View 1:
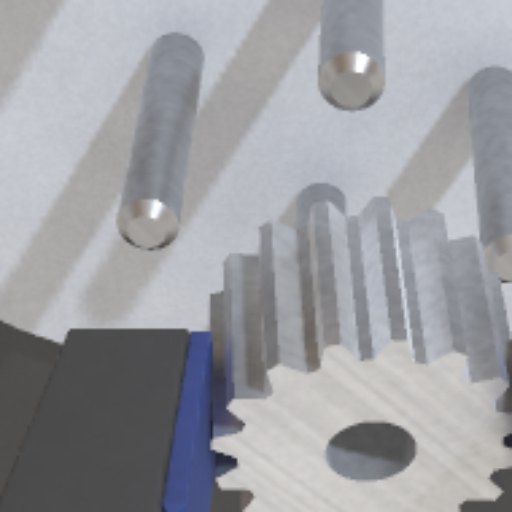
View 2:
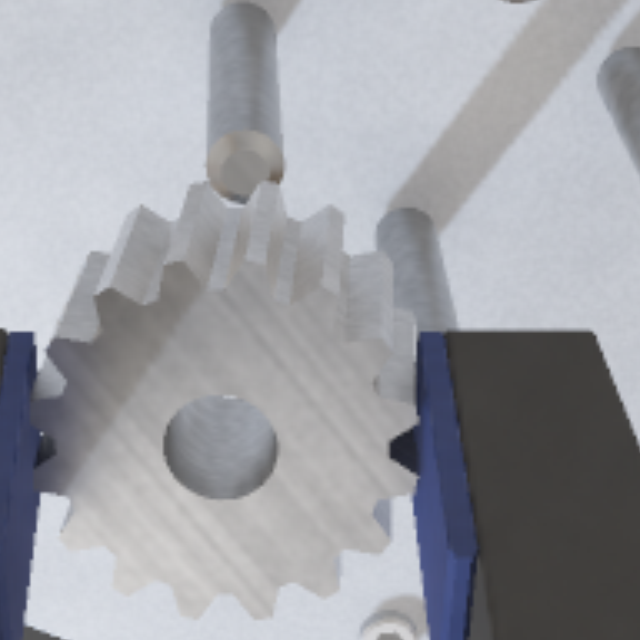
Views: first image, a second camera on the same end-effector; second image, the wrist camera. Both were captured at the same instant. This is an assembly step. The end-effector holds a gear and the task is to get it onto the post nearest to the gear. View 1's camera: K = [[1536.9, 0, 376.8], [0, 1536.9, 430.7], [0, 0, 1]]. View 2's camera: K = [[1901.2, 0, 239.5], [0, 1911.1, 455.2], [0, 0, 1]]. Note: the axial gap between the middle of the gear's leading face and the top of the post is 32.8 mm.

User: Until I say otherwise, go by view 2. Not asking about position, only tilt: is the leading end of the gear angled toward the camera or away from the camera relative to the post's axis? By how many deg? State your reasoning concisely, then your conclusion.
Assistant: Leading end at (239, 351)
10 mm back along its center line: (227, 412)
If it were straight, that would be at (240, 425)
The difference has a component of 13.1 px toward the camera
At about 14.01 px/mm, that's 13.1 / 14.01 = 0.9 mm
Its tail end leans asin(0.9 / 10) = 5° that way, so its leading end points away from the camera
Final answer: away, 5 degrees
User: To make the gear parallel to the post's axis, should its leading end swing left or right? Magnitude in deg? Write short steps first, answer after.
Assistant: Leading end at (239, 351)
10 mm back along its center line: (227, 412)
If it were straight, that would be at (240, 425)
The difference has a component of 12.3 px left
At about 16.01 px/mm, that's 12.3 / 16.01 = 0.8 mm
Its tail end leans asin(0.8 / 10) = 5° that way, so its leading end points right
Final answer: left, 5 degrees
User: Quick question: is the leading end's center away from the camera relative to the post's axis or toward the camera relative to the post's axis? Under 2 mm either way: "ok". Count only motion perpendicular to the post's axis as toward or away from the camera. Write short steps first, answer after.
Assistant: View 2: leading end at (239, 351), post at (245, 173)
View 1: leading end at (356, 309), post at (351, 89)
Let g be the gap along the axis, d the offset away from view 2's camera, and s the offset to the right in view 2
s ≈ -0.6 mm
In view 2 it looks 11.8 mm out along the axis: 0.38 g + 0.93 d = 11.8
In view 1 it looks 17.5 mm out along the axis: 0.52 g - 0.86 d + 0.03 s = 17.5
Solving: g = 32.6 mm, d = -0.6 mm
Final answer: ok
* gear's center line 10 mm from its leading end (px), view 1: (365, 399)
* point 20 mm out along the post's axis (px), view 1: (349, 210)
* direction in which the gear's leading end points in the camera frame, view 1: [-0.08, -0.75, 0.65]
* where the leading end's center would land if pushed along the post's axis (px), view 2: (237, 165)
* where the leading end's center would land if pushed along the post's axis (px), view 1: (358, 95)
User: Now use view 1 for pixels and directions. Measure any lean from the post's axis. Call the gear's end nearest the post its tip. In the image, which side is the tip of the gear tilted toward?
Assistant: Left
